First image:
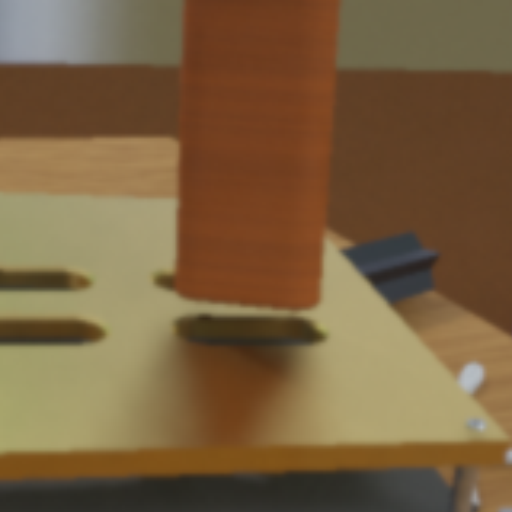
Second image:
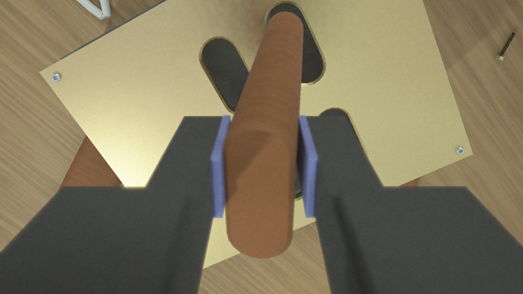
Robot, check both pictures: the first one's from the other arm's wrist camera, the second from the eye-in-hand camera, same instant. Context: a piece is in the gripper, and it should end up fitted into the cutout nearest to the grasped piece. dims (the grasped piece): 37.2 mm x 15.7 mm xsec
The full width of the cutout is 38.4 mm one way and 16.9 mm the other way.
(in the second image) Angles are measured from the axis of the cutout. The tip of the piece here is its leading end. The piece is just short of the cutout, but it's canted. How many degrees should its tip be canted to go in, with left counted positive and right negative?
+7°
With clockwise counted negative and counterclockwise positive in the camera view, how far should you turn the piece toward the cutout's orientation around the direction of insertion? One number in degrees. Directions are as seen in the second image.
+27°
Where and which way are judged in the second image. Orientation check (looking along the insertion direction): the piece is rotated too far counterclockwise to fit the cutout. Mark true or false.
False
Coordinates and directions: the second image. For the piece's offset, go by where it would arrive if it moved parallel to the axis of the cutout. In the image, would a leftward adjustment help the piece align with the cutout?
No
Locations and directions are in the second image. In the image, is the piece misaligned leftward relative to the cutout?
Yes
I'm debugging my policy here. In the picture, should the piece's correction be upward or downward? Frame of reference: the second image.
Upward
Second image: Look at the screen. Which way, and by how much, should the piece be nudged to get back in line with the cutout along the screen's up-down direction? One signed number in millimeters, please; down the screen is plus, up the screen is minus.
-2.8 mm
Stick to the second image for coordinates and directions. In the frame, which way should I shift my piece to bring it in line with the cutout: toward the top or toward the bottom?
top
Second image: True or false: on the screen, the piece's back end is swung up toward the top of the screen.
False
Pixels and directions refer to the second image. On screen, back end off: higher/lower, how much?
Lower, 5°
